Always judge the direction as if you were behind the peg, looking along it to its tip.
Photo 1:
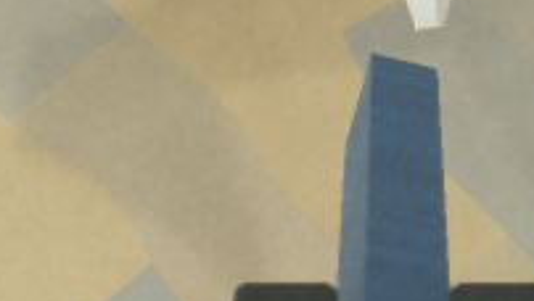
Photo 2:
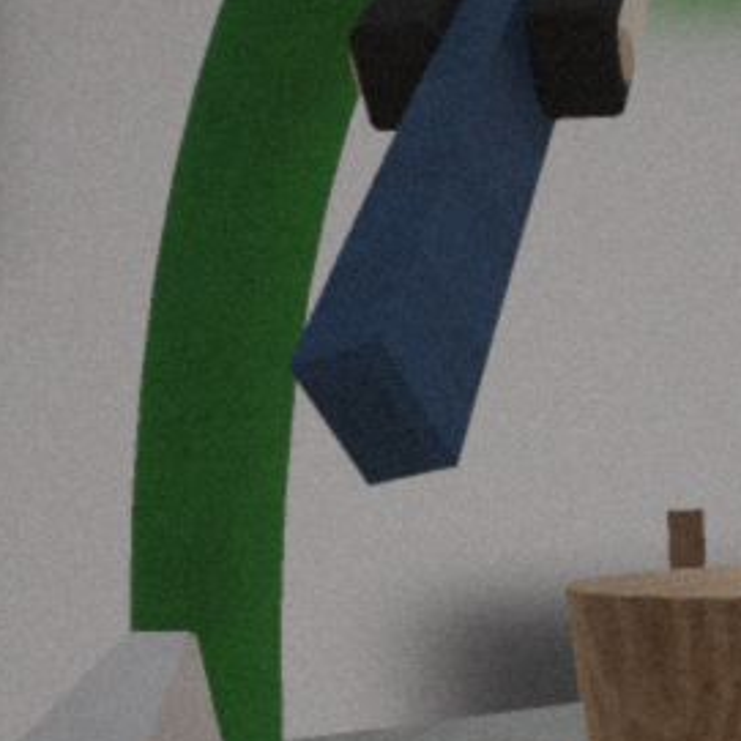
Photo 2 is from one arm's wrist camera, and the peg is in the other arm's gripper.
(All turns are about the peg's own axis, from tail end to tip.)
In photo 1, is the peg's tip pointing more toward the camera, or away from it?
away
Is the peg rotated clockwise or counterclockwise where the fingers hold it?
clockwise
